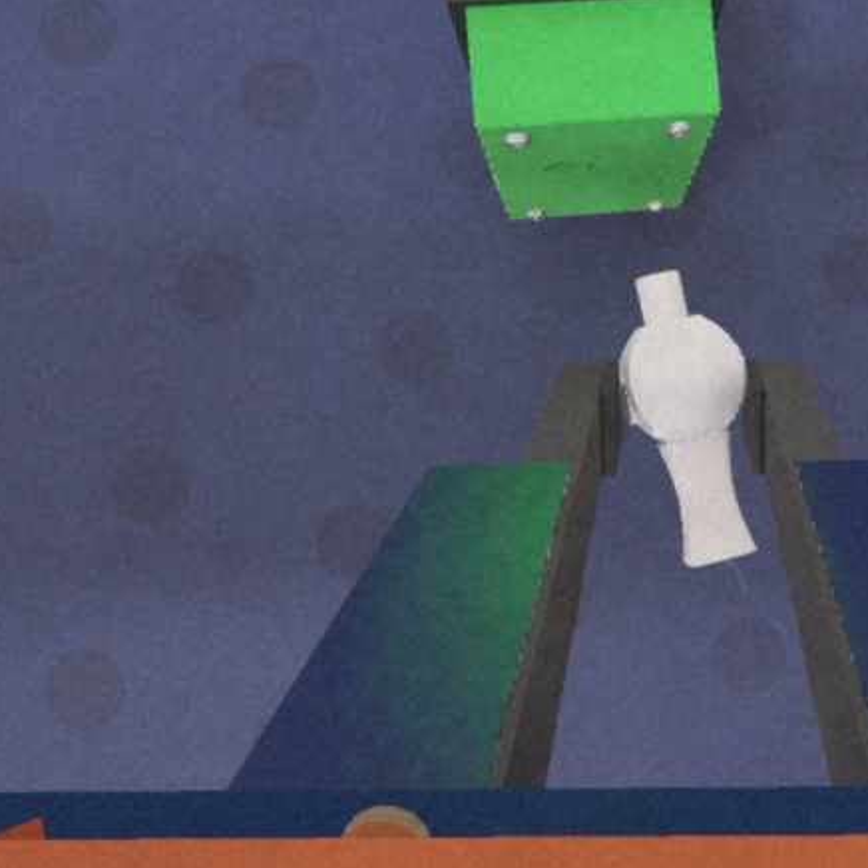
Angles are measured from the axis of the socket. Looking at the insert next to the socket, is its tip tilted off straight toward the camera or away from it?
Its tip is tilted off toward the camera.

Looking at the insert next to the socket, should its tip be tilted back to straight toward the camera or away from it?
Its tip should be tilted back away from the camera.

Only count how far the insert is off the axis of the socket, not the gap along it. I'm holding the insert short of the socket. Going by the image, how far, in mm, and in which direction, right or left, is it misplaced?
13 mm, right

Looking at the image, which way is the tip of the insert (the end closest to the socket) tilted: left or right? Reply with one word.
left

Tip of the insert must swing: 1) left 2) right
2

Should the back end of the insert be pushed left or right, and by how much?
Left, 8°
